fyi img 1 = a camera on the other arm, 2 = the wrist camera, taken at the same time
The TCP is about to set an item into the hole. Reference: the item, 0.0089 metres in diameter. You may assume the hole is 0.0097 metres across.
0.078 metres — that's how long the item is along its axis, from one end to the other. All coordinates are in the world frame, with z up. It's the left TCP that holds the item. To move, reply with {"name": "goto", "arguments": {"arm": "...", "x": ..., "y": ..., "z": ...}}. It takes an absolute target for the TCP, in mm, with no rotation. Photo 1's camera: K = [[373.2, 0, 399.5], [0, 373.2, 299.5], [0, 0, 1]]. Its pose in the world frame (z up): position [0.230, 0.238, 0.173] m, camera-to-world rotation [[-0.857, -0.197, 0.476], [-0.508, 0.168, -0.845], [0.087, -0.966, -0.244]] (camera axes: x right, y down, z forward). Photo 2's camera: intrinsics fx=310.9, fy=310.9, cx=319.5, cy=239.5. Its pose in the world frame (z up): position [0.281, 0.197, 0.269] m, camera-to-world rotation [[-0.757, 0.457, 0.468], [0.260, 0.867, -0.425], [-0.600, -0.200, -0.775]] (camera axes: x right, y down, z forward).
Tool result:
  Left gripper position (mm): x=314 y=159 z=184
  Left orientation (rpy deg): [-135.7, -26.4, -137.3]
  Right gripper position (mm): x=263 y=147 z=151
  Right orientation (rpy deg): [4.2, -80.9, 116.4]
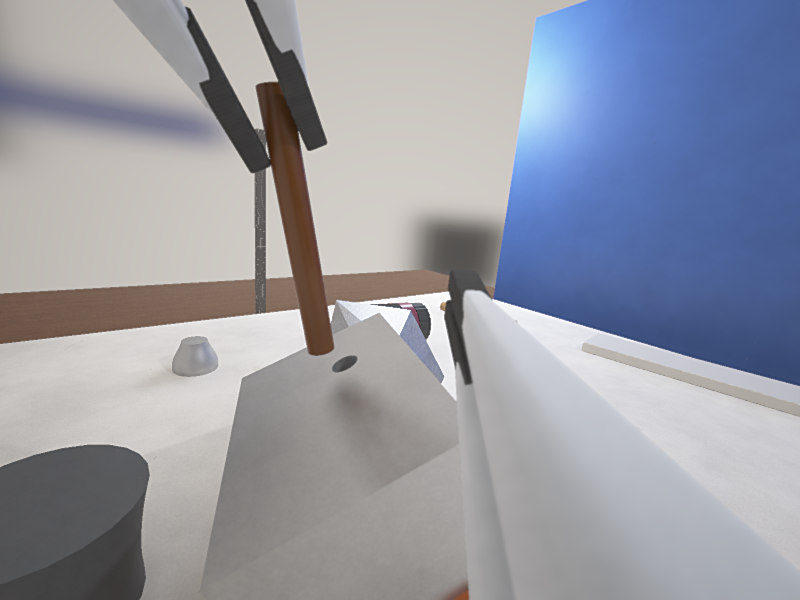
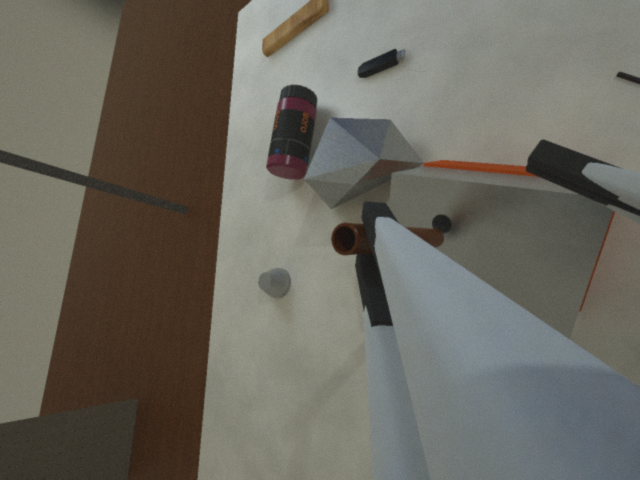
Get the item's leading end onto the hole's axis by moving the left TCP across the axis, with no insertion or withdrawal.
{"name": "goto", "arguments": {"arm": "left", "x": 312, "y": 155, "z": 186}}
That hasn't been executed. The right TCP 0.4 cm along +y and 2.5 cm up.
{"name": "goto", "arguments": {"arm": "right", "x": 263, "y": 151, "z": 176}}
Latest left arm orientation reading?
[-135.7, -26.4, -137.3]
